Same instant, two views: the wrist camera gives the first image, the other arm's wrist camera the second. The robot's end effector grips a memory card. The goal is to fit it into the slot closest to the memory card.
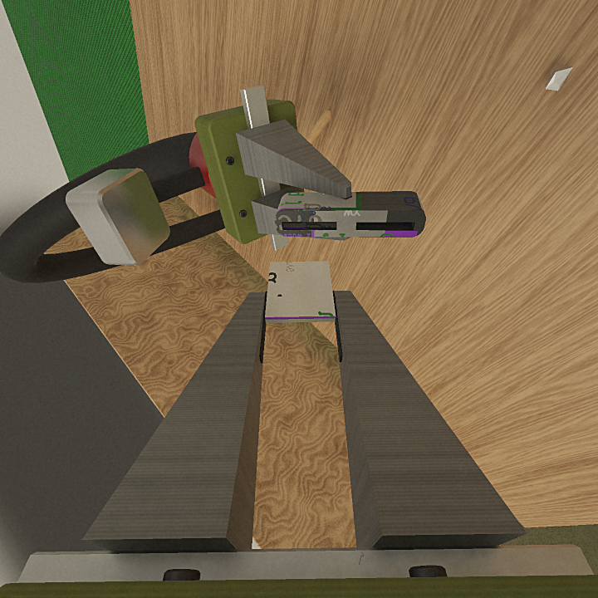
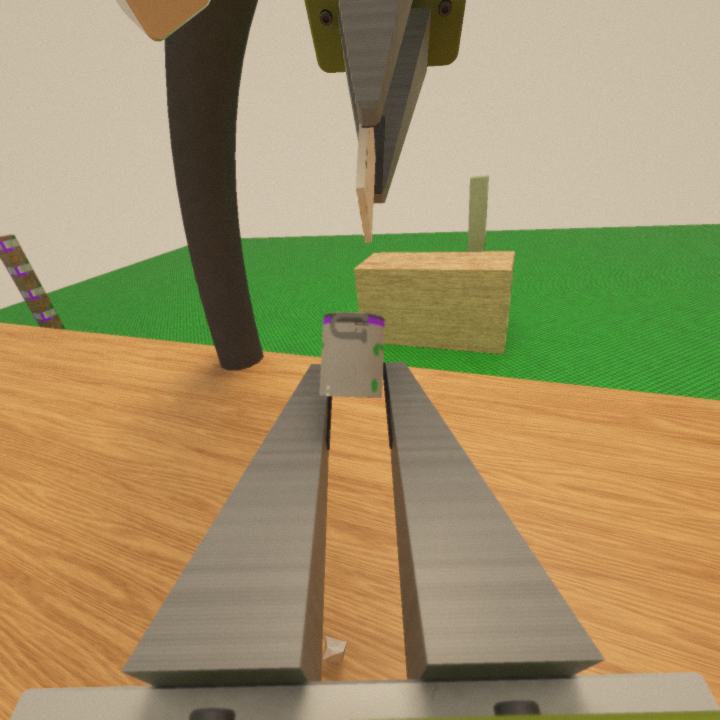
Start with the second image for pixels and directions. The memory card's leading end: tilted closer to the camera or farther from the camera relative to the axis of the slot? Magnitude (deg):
closer, 8°
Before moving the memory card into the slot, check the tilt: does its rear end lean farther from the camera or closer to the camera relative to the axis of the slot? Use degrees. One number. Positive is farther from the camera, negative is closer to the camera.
8
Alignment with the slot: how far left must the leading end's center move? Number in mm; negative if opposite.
-0.1
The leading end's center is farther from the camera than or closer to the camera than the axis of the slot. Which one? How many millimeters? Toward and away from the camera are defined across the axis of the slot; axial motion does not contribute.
closer, 1.0 mm
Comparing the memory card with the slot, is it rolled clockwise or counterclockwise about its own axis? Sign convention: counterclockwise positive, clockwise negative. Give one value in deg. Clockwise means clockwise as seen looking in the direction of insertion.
-3
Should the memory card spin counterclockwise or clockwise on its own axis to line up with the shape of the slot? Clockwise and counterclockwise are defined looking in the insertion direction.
counterclockwise
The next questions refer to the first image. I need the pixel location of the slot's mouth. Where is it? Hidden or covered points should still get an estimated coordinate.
(309, 226)
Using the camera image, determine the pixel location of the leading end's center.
(299, 263)
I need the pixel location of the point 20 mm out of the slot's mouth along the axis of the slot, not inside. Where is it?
(304, 250)
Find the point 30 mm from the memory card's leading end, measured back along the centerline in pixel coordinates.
(300, 316)
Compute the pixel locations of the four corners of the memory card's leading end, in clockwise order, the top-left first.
(270, 261), (328, 260), (328, 264), (270, 265)
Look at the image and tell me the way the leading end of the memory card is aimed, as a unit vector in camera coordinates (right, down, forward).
[-0.01, -0.69, 0.72]
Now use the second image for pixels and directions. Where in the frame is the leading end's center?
(364, 218)
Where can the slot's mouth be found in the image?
(360, 326)
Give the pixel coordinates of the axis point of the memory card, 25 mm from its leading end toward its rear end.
(368, 141)
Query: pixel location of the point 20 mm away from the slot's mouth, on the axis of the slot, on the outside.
(363, 253)
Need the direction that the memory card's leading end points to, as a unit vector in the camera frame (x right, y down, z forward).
[-0.05, 0.97, -0.23]
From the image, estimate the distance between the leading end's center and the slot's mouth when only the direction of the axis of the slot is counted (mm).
29.4 mm
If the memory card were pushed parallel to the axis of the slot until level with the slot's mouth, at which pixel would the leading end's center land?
(359, 325)
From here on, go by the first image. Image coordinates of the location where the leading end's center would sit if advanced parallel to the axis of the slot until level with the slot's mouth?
(306, 225)
